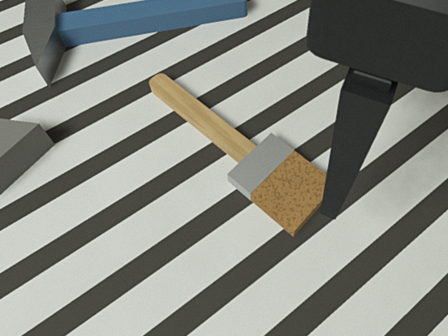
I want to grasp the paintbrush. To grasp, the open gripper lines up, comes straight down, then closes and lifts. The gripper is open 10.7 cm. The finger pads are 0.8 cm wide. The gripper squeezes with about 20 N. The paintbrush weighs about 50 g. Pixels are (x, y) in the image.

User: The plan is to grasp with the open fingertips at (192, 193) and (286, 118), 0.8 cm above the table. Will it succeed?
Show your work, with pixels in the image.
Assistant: Way in: clear.
The fingers overlap it by 0.5 cm from their tips.
Width at the pads: 1.7 cm
Once gripped, the pads press on it head-on.
Weight: about 50 g
Center of mass: (247, 154), 0.5 cm horizontally from the middle of where it's gripped
The pads can hold that.
Answer: Yes.
